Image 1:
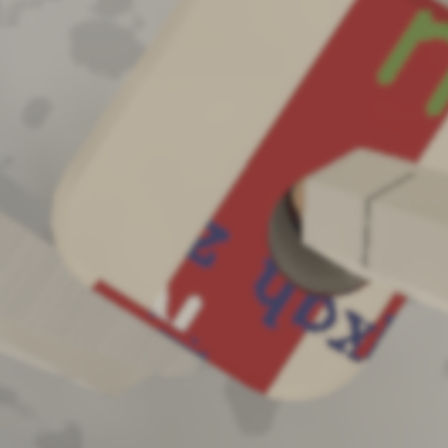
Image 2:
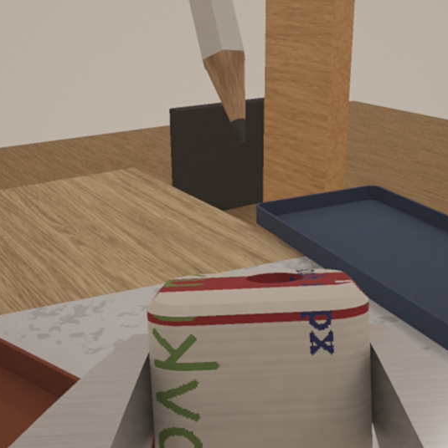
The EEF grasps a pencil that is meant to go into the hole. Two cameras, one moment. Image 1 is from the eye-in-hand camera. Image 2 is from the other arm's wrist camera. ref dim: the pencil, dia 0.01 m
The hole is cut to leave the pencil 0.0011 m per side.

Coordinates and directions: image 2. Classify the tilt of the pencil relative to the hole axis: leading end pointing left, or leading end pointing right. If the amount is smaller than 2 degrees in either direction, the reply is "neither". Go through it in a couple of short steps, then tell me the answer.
Leading end at (243, 141)
20 mm back along its center line: (221, 50)
If it were straight, that would be at (238, 40)
The difference has a component of 17.7 px left
At about 4.96 px/mm, that's 17.7 / 4.96 = 3.6 mm
Its tail end leans asin(3.6 / 20) = 10° that way, so its leading end points right
Final answer: right
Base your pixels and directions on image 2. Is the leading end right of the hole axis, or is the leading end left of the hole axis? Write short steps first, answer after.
Leading end at (243, 141), hole at (274, 277)
Gap along the axis ≈ 28.9 mm
Pushed straight in, it lands at (249, 283)
Its miss has a component of 25.4 px left
Scale that way ≈ 4.78 px/mm
Offset = 25.4 / 4.78 = 5.3 mm
Final answer: left
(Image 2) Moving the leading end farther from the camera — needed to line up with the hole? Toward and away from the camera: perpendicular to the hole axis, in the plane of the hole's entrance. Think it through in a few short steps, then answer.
Leading end at (243, 141), hole at (274, 277)
Gap along the axis ≈ 28.9 mm
Pushed straight in, it lands at (249, 283)
Its miss has a component of 5.1 px closer to the camera
Scale that way ≈ 0.88 px/mm
Offset = 5.1 / 0.88 = 5.8 mm
Final answer: yes
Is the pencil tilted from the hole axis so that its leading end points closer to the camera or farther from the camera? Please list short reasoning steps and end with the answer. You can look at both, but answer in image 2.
If it were straight, the pencil would be seen about 92° from end-on
It's seen about 107° from end-on
Its tail end leans 107 - 92 = 15° farther from the camera, so its leading end points closer to the camera
Final answer: closer
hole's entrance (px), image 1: (330, 235)
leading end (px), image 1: (296, 189)
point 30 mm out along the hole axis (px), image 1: (317, 279)
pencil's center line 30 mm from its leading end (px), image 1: (401, 226)
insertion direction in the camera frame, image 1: [-0.14, 0.02, 0.99]
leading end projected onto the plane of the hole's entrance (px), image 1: (311, 157)
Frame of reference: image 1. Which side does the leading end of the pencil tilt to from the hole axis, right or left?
left
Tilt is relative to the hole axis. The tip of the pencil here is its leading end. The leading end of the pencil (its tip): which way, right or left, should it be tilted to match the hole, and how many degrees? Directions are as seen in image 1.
Right, 18°
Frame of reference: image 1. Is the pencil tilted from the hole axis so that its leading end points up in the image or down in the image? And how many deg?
0 degrees
